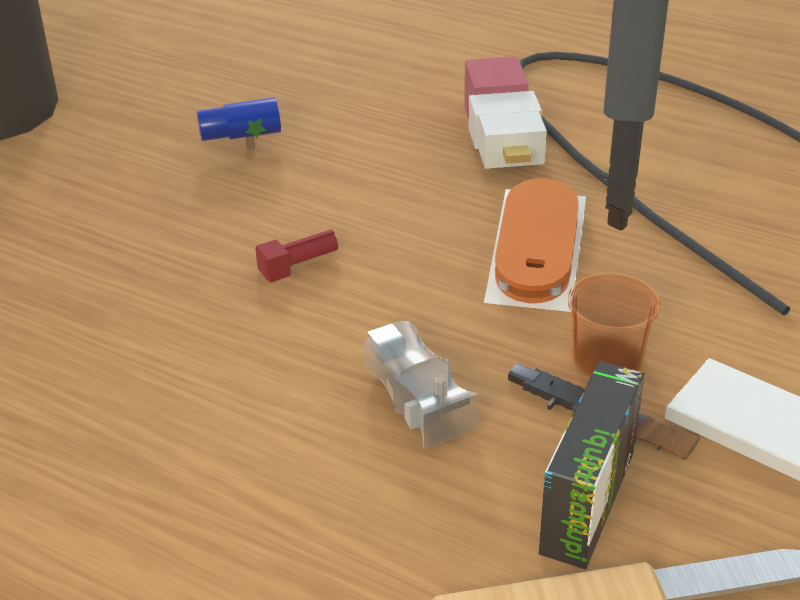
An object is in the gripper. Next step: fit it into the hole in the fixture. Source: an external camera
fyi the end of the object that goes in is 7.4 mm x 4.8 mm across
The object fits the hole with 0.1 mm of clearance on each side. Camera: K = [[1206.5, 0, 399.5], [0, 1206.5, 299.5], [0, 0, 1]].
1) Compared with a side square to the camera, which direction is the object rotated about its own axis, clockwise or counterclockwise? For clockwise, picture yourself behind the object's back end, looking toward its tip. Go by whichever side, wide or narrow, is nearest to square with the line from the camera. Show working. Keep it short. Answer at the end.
Across its tip, its midline runs from (609, 220) to (625, 228)
Square to the camera, that would run from (607, 223) to (626, 225)
So it's rolled about 28° clockwise
Answer: Clockwise
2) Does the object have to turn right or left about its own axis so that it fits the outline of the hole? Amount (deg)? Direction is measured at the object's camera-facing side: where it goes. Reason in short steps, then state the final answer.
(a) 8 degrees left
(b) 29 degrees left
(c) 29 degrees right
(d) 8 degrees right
Across its tip, its midline runs from (609, 220) to (625, 228)
Matched to the hole, that would run from (607, 223) to (626, 225)
So it's rolled about 29° left
Answer: c
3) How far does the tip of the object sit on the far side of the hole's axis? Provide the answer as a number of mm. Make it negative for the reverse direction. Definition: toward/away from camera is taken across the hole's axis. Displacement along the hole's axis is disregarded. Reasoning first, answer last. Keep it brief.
Tip at (617, 224), hole at (535, 262)
Gap along the axis ≈ 29.9 mm
Pushed straight in, it lands at (611, 278)
Its miss has a component of 10.3 px toward the camera
Scale that way ≈ 1.75 px/mm
Offset = 10.3 / 1.75 = 5.9 mm
Answer: -5.9
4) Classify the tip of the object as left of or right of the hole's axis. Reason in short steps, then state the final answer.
Tip at (617, 224), hole at (535, 262)
Gap along the axis ≈ 29.9 mm
Pushed straight in, it lands at (611, 278)
Its miss has a component of 76.9 px right
Scale that way ≈ 2.49 px/mm
Offset = 76.9 / 2.49 = 30.9 mm
Answer: Right
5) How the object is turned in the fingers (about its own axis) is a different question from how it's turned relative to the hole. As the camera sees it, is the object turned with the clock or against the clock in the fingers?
with
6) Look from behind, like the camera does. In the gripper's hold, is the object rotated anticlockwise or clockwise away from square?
It's rotated clockwise by 29 degrees.
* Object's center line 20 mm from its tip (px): (621, 185)
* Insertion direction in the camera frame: [0.05, 0.68, 0.73]
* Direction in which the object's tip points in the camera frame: [0.05, 0.68, 0.73]
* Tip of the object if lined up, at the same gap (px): (537, 208)
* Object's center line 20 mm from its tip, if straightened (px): (621, 185)
